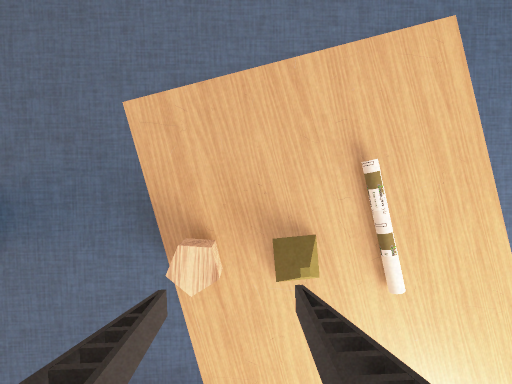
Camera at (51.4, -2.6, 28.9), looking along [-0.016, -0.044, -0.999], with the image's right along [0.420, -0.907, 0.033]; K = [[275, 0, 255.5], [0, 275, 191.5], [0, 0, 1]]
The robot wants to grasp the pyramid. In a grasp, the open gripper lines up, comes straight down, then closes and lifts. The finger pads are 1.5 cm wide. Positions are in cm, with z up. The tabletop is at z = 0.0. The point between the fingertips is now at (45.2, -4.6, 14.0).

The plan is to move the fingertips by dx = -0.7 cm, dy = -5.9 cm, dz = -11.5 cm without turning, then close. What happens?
It's held firmly, and lifts cleanly.
